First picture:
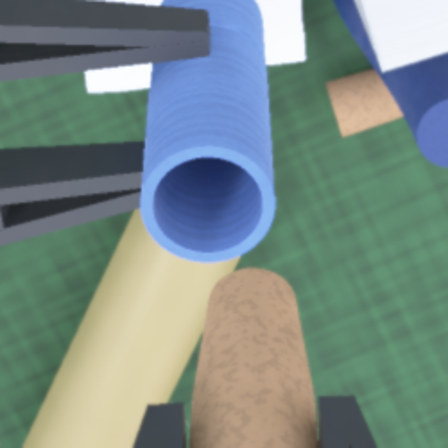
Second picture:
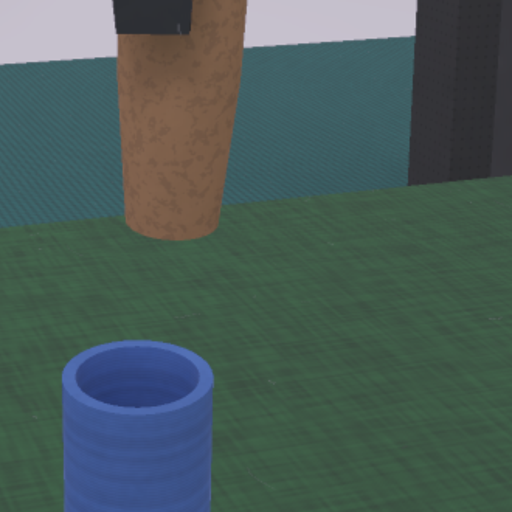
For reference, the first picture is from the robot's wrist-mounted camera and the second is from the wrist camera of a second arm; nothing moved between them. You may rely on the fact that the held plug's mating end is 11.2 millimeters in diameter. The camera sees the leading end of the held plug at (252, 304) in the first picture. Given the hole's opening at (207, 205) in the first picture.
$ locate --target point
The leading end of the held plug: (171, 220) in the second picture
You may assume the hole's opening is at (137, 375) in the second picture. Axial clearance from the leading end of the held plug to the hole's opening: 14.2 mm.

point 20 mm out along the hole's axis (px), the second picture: (137, 179)
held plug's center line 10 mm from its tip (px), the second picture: (176, 120)

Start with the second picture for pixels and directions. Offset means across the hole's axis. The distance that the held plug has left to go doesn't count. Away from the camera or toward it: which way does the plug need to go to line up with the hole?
toward

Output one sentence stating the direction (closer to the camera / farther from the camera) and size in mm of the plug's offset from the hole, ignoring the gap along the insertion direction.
The plug is 4.2 mm farther from the camera.
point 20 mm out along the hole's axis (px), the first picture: (206, 315)
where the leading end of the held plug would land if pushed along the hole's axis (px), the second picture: (170, 354)
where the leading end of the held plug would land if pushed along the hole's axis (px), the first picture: (249, 227)
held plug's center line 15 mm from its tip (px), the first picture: (253, 405)

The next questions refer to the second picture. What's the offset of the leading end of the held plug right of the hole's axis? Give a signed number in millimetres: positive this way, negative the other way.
3.2
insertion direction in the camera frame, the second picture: [0.00, 0.94, 0.35]

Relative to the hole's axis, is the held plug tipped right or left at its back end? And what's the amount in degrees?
2 degrees right

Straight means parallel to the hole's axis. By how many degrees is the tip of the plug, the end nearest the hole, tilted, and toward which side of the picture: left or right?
2° to the left

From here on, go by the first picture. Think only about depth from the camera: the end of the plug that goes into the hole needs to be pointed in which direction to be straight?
Away from the camera

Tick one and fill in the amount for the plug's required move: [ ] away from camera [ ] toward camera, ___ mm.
Toward camera, 2.9 mm
